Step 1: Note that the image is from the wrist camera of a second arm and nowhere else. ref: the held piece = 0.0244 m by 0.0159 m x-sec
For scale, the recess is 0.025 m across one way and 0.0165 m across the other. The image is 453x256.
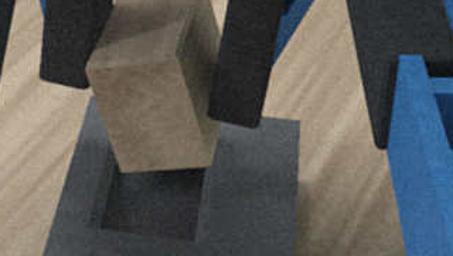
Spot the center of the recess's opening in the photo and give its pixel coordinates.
(157, 177)
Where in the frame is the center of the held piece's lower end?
(180, 126)
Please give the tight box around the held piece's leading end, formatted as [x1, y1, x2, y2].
[127, 83, 229, 172]
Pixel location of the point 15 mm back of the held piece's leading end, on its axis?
(158, 57)
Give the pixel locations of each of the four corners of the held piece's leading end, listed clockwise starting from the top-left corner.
(155, 90), (229, 83), (208, 166), (127, 172)
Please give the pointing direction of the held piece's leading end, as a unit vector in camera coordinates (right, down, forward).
[0.25, 0.87, 0.43]
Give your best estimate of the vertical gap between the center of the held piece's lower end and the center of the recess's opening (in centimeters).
1.07
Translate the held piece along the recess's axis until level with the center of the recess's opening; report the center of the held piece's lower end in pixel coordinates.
(177, 171)
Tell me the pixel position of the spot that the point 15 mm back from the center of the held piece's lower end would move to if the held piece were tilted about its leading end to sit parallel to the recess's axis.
(185, 58)
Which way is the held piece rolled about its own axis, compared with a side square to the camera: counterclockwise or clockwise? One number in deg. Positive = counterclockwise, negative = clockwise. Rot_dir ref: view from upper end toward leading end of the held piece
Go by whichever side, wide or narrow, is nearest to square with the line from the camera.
-22
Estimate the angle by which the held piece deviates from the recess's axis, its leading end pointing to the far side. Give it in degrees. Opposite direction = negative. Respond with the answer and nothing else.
-3
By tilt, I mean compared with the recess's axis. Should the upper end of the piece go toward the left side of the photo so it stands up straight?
No
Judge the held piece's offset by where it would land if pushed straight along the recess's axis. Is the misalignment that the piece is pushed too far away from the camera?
Yes
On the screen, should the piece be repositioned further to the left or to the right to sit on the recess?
It should be repositioned further to the left.
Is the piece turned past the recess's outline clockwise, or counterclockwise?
clockwise
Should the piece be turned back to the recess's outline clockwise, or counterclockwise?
counterclockwise
